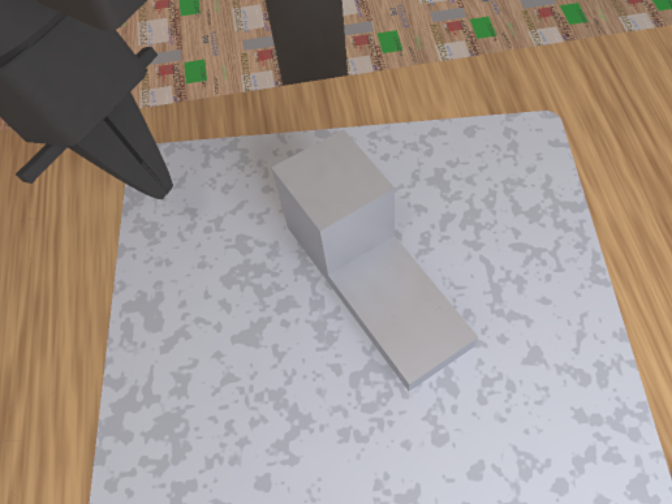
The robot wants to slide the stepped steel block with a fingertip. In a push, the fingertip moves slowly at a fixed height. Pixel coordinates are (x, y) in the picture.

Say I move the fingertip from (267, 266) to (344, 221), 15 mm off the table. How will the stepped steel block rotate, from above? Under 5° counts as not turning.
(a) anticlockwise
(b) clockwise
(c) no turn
b
